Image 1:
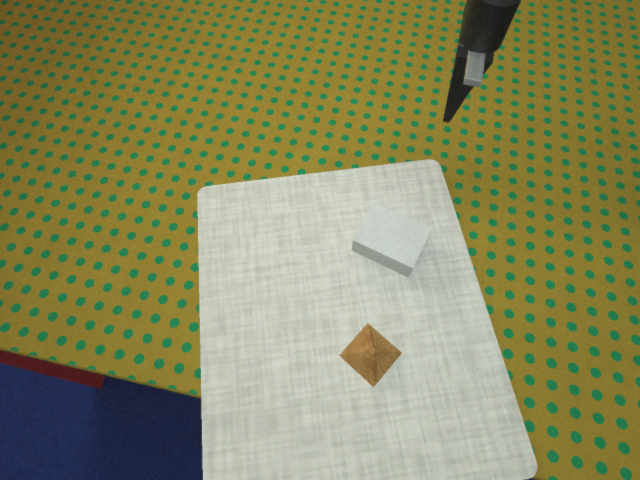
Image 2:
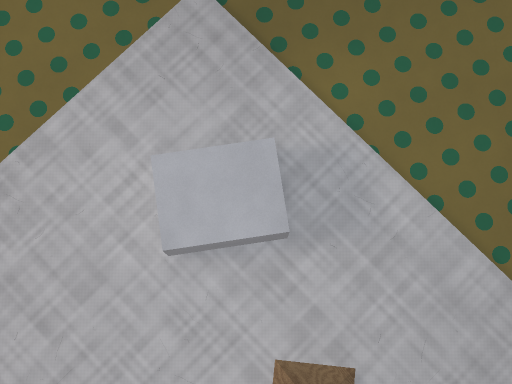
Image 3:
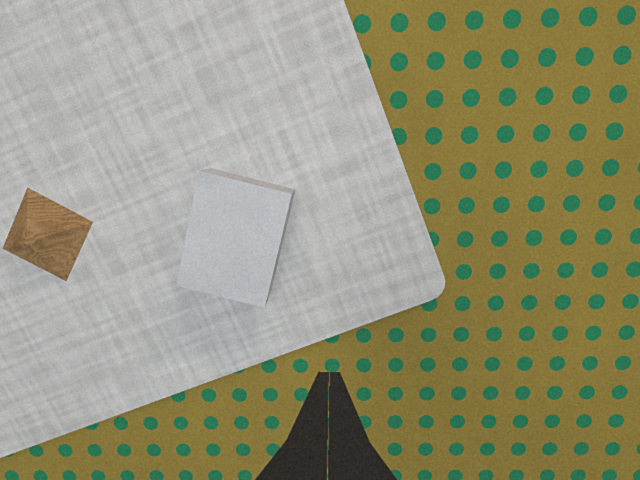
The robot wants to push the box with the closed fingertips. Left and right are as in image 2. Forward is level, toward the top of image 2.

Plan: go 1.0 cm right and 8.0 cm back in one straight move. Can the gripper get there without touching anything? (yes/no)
yes
